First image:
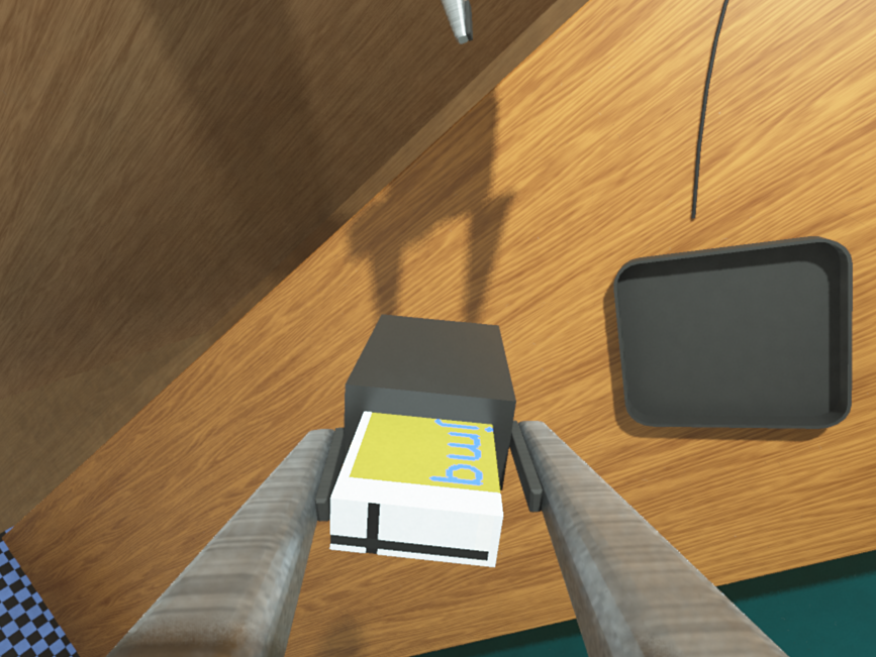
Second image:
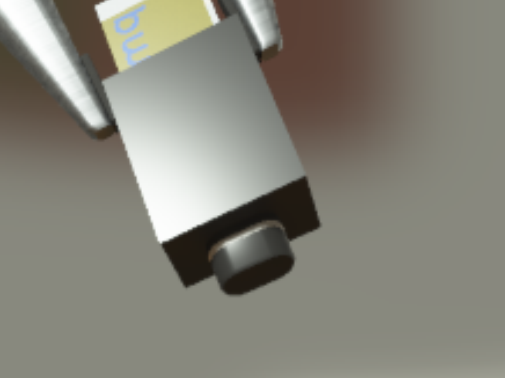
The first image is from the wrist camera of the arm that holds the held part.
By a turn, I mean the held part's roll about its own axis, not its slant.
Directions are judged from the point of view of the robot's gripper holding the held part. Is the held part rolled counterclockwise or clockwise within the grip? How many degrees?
6° clockwise

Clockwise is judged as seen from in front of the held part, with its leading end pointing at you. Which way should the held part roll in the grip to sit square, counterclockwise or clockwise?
clockwise

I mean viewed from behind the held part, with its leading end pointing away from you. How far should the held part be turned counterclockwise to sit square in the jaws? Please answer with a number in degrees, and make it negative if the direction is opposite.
6

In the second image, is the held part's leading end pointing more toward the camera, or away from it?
toward

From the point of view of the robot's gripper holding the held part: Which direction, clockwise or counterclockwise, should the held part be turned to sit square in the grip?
counterclockwise
